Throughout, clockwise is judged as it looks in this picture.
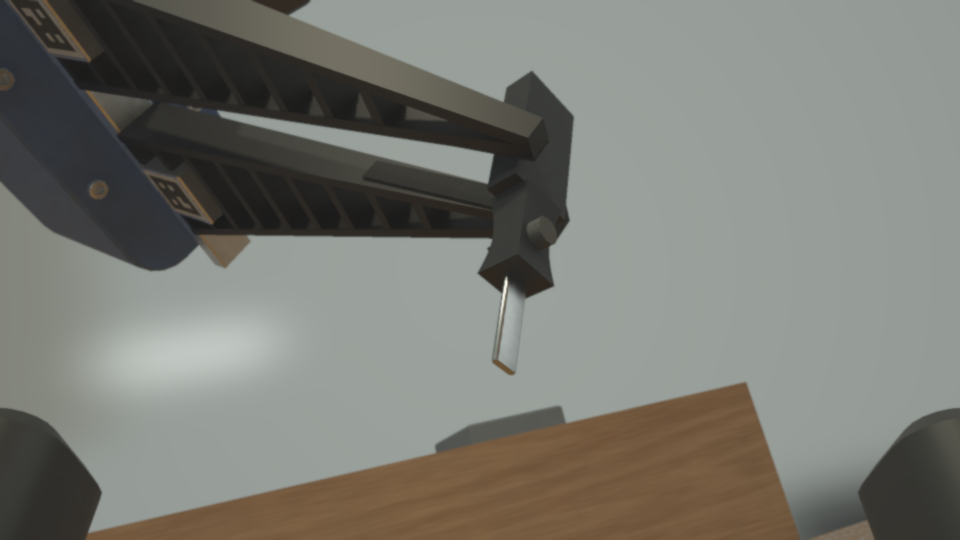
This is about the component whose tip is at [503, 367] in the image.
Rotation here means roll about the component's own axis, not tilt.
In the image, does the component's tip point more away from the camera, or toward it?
toward
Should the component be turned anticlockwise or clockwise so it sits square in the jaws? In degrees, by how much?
26° clockwise
